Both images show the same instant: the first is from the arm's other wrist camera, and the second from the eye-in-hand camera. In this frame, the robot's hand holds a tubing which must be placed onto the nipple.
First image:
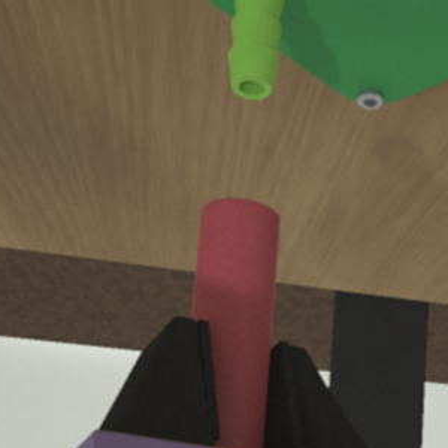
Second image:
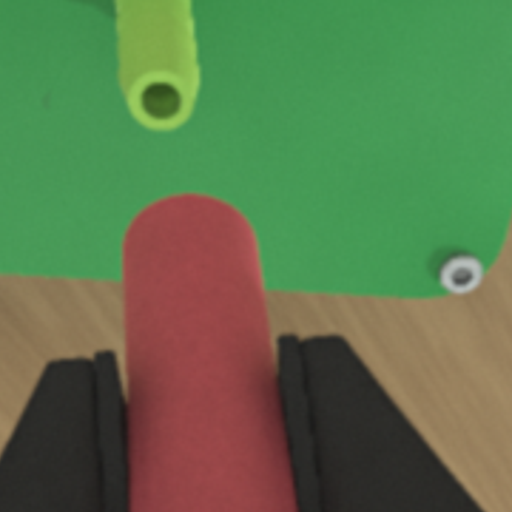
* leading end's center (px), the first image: (241, 214)
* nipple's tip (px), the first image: (251, 88)
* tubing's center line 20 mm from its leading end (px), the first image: (230, 335)
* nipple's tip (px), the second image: (161, 100)
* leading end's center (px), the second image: (190, 251)
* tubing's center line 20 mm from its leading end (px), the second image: (202, 382)
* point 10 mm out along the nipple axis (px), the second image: (164, 149)
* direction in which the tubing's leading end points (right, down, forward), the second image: [-0.15, -0.69, 0.70]
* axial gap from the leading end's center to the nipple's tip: 24.0 mm
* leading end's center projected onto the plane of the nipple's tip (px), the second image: (178, 124)
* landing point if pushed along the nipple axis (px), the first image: (252, 77)

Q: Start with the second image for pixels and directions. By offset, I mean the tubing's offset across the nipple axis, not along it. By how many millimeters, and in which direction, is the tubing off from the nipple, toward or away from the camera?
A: 2.8 mm away from the camera

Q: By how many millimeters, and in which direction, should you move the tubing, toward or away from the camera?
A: 2.8 mm toward the camera
